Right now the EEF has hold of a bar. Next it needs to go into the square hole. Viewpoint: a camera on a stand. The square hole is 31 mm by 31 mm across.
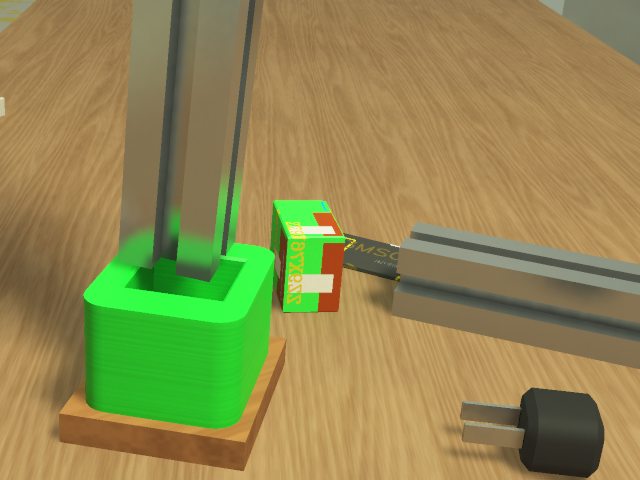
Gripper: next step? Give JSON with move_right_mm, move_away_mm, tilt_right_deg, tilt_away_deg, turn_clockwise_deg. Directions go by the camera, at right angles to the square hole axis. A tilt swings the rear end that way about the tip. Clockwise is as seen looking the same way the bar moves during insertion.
{"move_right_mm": 2.7, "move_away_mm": -11.3, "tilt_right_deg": -3, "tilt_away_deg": 5, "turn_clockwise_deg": -2}
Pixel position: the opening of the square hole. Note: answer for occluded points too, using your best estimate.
(186,272)
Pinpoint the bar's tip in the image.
(178,251)
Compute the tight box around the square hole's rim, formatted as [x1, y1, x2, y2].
[123, 247, 245, 299]
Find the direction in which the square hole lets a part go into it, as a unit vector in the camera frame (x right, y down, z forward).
[-0.08, 0.92, 0.39]
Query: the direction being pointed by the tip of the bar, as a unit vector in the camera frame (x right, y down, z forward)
[-0.14, 0.88, 0.45]
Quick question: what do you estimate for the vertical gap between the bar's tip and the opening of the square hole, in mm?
2 mm
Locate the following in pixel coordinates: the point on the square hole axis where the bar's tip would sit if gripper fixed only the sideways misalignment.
(186,265)
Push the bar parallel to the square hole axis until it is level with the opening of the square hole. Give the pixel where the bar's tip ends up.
(178,257)
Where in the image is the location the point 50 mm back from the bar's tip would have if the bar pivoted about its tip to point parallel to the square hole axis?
(181,102)
